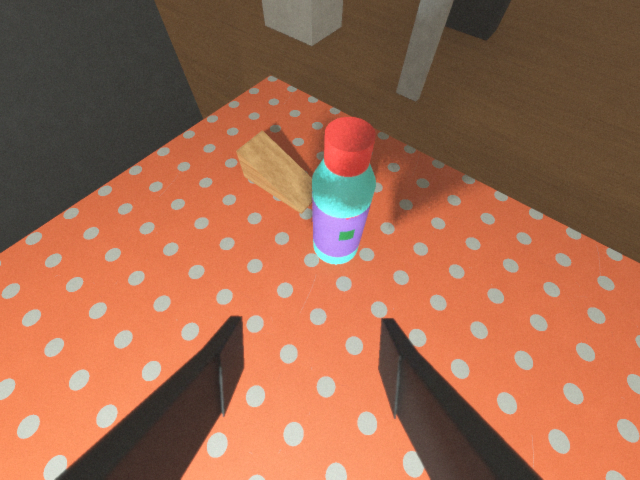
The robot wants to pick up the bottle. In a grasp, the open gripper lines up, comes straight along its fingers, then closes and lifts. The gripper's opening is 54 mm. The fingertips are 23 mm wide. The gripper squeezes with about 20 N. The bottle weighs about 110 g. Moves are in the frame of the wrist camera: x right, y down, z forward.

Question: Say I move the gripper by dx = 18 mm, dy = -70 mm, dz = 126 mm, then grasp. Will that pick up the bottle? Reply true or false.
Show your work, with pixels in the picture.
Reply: Open fingertips: (305, 205) and (368, 206)
Their height above the table: 40 mm
Way in: clear.
The fingers overlap it by 64 mm from their tips.
Width at the pads: 42 mm
Once gripped, the pads press on it head-on.
Weight: about 110 g
Center of mass: (340, 209)
The pads can hold that.
Answer: true

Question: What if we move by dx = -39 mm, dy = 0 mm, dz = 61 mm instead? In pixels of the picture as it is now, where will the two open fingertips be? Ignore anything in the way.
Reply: (207, 305) and (294, 306)

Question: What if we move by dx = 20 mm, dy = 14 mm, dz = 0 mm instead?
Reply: (294, 377) and (430, 379)

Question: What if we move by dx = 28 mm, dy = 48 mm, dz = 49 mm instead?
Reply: (315, 394) and (409, 396)

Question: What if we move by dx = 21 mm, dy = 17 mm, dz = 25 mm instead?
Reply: (300, 357) and (411, 359)

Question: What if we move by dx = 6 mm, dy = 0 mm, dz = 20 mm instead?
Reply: (267, 326) and (382, 328)

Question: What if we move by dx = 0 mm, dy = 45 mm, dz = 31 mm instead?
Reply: (260, 407) and (366, 409)

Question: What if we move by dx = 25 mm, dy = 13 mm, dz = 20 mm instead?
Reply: (309, 354) and (424, 356)
